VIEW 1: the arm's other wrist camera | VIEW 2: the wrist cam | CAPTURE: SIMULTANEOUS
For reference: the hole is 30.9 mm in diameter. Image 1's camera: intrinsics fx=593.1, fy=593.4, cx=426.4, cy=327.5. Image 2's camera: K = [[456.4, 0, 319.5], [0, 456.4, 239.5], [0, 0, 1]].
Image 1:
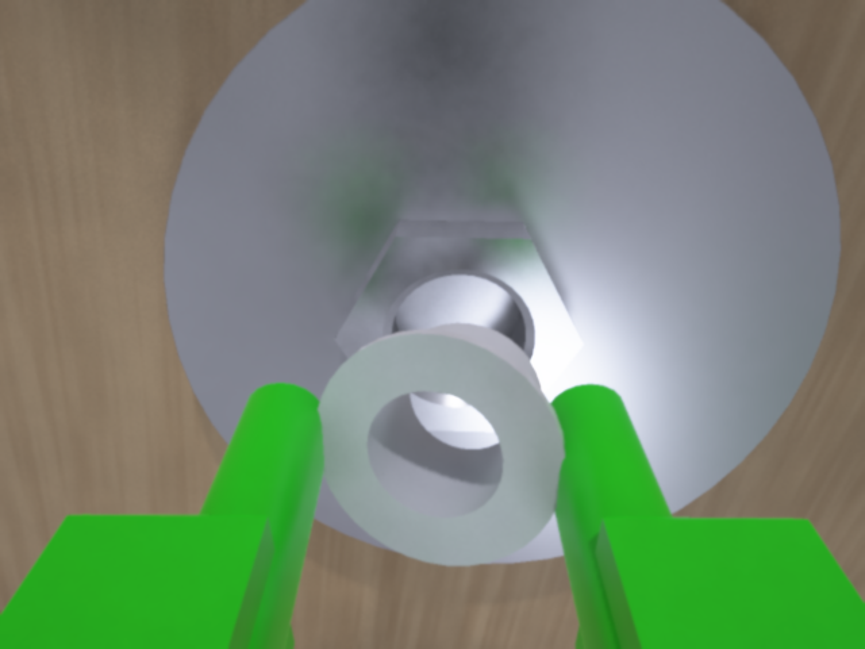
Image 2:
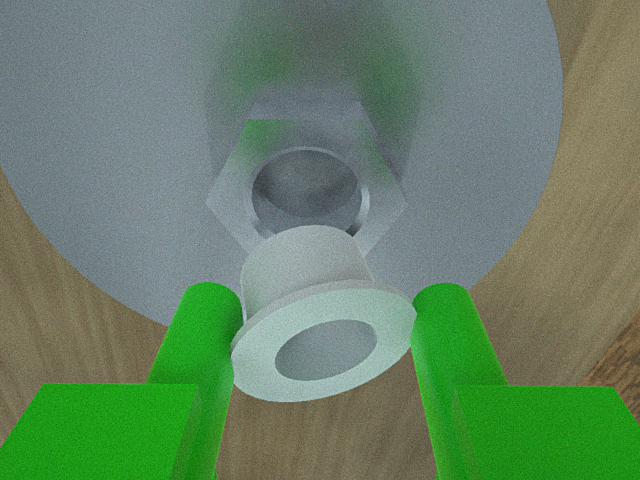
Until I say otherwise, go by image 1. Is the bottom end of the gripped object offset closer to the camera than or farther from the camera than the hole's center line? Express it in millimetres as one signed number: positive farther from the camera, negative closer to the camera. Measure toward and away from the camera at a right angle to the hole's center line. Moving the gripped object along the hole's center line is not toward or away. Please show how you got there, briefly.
Image 1: leading end at (464, 397), hole at (458, 342)
Image 2: leading end at (302, 271), hole at (306, 204)
Let g be the gap along the axis, d the offset away from image 1's camera, and s the offset to the right in image 1
s ≈ 0.4 mm
In image 1 it looks 10.3 mm out along the axis: 0.46 g + 0.89 d = 10.3
In image 2 it looks 15.7 mm out along the axis: 0.54 g - 0.83 d + 0.13 s = 15.7
Solving: g = 26.1 mm, d = -1.9 mm
Answer: -1.9
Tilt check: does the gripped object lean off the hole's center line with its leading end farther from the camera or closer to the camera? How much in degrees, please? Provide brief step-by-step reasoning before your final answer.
Leading end at (464, 397)
20 mm back along its center line: (436, 449)
If it were straight, that would be at (469, 466)
The difference has a component of 15.9 px closer to the camera
At about 5.2 px/mm, that's 15.9 / 5.2 = 3.1 mm
Its rear end leans asin(3.1 / 20) = 9° that way, so its leading end points farther from the camera
Answer: Farther, 9°
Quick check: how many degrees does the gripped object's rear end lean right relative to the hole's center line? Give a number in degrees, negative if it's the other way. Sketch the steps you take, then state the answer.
Leading end at (464, 397)
20 mm back along its center line: (436, 449)
If it were straight, that would be at (469, 466)
The difference has a component of 31.6 px left
At about 6.45 px/mm, that's 31.6 / 6.45 = 4.9 mm
Its rear end leans asin(4.9 / 20) = 14° that way, so its leading end points right
Answer: -14
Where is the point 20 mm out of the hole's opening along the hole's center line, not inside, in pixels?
(461, 388)
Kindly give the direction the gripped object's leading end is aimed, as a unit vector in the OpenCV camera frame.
[0.27, -0.30, 0.91]
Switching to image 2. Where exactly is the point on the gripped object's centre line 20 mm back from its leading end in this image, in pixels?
(324, 343)
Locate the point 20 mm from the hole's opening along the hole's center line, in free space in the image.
(304, 249)
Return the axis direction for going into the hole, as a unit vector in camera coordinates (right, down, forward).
[0.01, -0.61, 0.79]
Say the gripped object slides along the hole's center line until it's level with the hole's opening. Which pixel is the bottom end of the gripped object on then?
(305, 209)
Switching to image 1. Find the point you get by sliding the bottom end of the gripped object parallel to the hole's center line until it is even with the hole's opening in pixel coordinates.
(460, 334)
